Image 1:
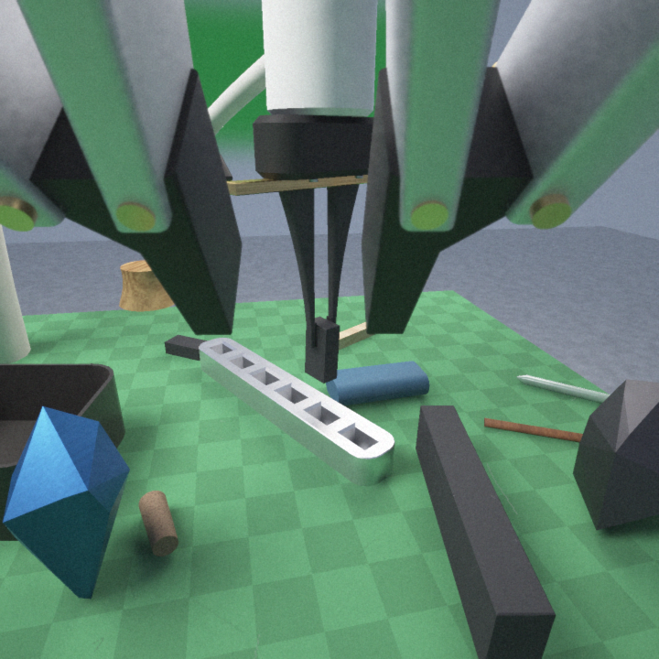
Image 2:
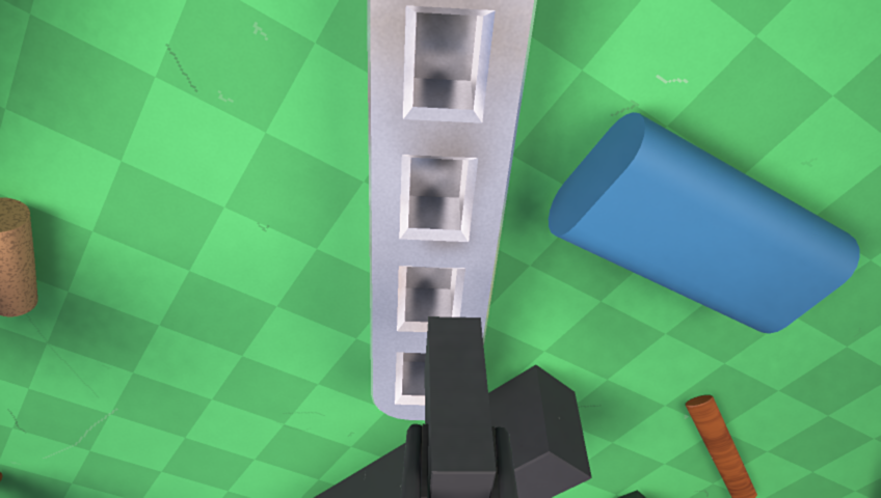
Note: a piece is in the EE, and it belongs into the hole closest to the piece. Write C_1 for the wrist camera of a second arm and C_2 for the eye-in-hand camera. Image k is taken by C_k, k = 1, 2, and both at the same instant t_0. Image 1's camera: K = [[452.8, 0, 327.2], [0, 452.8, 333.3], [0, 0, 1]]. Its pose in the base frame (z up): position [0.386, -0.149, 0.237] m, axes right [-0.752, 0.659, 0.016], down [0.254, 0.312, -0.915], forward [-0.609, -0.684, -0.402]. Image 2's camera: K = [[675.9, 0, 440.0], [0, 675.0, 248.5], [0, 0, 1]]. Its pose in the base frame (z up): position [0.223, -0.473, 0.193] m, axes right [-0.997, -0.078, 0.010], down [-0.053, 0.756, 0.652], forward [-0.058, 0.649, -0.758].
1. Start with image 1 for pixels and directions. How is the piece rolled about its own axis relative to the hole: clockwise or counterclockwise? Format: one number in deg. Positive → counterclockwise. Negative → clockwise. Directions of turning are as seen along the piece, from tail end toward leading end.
0

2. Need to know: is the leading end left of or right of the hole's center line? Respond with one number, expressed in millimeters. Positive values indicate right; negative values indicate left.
-2.6

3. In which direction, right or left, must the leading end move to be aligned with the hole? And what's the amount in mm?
right, 2.6 mm

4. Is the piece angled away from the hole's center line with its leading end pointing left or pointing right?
left

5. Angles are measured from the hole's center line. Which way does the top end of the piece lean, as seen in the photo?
Right

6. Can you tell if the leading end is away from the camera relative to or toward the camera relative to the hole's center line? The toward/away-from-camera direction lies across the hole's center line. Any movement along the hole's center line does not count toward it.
away

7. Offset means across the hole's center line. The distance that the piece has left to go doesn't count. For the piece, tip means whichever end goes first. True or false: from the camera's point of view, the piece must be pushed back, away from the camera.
False
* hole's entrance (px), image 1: (324, 412)
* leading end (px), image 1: (320, 375)
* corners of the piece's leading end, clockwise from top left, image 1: (304, 372), (317, 367), (336, 378), (323, 384)
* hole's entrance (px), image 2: (429, 301)
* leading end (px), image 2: (451, 343)
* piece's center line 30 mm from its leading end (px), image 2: (457, 458)
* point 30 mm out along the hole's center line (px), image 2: (429, 391)
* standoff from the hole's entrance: 23.1 mm
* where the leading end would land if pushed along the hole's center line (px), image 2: (449, 277)
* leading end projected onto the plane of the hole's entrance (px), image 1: (320, 404)

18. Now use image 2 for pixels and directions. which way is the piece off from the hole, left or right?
right

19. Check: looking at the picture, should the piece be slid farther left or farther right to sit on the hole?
Farther left
